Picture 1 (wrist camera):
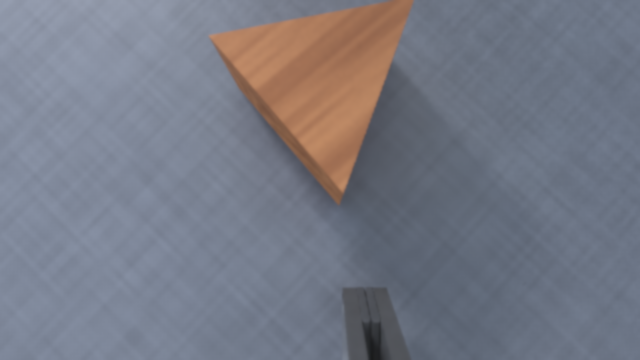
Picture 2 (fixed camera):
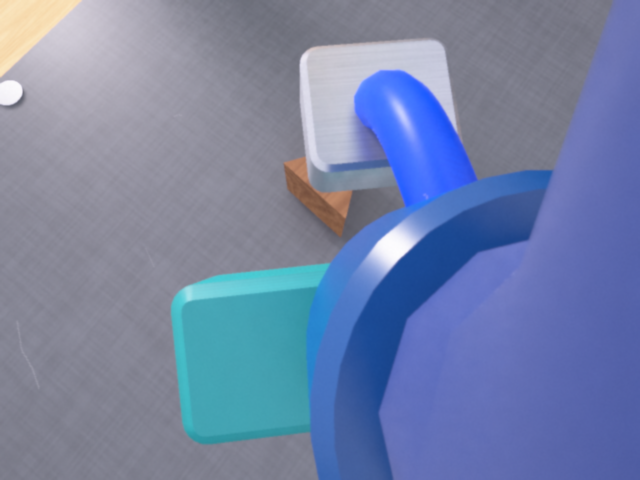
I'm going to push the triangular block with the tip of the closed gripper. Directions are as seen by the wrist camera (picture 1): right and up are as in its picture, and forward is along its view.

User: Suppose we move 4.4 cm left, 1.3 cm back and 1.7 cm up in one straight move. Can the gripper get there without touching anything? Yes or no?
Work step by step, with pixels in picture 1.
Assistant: Path of the gripper's tip: (363, 317) to (191, 263)
Height above the table: 1.0 cm to 2.6 cm
Nothing is in the way.
Answer: Yes

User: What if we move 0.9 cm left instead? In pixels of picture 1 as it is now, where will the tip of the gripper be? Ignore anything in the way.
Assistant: (329, 317)
